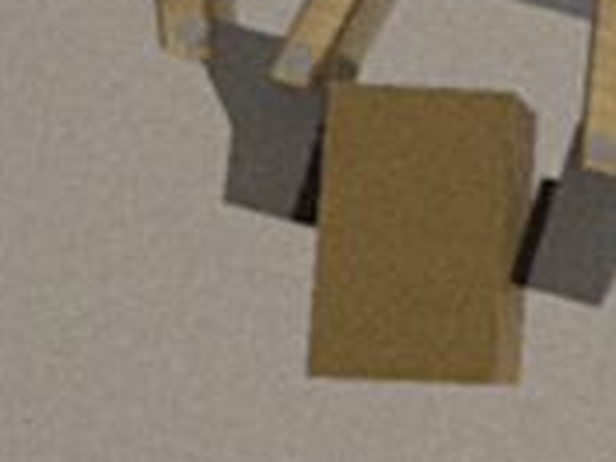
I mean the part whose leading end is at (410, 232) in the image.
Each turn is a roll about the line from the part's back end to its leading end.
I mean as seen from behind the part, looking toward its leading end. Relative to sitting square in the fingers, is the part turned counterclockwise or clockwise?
Clockwise
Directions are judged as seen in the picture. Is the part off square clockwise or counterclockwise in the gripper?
Counterclockwise
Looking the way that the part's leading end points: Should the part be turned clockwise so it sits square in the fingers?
No
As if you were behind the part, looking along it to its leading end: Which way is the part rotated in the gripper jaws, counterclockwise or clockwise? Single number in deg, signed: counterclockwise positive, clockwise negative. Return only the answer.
-13.1
